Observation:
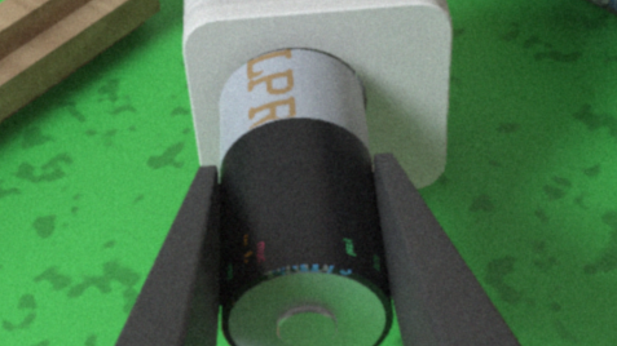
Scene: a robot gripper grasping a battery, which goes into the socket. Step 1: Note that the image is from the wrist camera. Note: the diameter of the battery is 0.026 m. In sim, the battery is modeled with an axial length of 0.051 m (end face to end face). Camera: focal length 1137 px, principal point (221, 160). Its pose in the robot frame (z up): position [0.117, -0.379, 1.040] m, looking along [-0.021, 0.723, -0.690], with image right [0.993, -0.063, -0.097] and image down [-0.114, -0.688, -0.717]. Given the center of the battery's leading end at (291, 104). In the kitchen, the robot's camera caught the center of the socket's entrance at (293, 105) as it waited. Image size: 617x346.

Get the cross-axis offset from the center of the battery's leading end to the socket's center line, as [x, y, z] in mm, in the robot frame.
[0.4, 0.0, -2.1]
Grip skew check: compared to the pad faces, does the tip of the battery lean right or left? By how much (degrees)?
0.0 degrees
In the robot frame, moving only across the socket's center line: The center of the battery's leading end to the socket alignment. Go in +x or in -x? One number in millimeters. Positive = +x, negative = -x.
0
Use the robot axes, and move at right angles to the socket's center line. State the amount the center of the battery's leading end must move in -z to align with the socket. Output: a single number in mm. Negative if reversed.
2
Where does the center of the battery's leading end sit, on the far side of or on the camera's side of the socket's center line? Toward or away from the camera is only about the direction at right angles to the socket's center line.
camera's side
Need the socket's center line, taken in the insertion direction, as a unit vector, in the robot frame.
[0.06, 1.00, 0.00]
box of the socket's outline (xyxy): [220, 47, 366, 157]
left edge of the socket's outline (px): (220, 110)
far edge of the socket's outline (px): (297, 157)
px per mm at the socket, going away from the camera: 4.1
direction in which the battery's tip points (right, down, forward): [0.00, -0.69, 0.72]
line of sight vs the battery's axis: 41.2 degrees
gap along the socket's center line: 2 mm
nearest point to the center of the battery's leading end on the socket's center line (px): (294, 112)
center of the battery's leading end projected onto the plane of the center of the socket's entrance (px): (290, 96)
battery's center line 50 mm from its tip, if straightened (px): (306, 323)
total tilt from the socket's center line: 0.0 degrees
